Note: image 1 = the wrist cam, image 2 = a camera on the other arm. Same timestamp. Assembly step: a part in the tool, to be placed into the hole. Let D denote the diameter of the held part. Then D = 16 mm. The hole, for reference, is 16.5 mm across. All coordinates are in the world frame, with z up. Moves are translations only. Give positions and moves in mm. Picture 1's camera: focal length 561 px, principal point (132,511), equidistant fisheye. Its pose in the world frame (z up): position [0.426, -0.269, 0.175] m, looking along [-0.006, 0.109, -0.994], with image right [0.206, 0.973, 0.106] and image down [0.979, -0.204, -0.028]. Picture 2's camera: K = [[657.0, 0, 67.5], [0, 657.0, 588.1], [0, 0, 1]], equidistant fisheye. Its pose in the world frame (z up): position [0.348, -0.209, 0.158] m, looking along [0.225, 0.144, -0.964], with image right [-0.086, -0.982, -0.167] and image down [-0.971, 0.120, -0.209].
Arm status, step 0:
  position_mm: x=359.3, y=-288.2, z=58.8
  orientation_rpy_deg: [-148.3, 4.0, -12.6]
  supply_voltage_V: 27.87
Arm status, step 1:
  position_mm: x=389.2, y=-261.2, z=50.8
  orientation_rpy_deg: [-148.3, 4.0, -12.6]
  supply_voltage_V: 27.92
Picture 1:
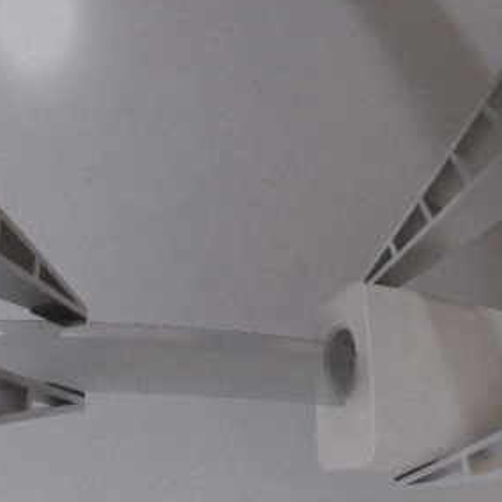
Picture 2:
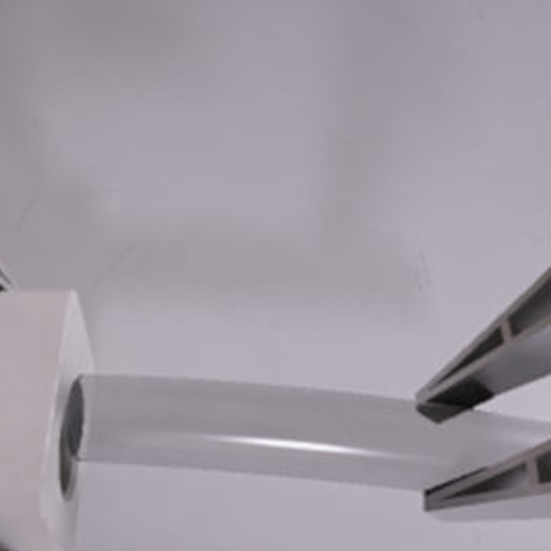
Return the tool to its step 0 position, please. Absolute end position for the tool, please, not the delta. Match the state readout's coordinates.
x=359.3, y=-288.2, z=58.8
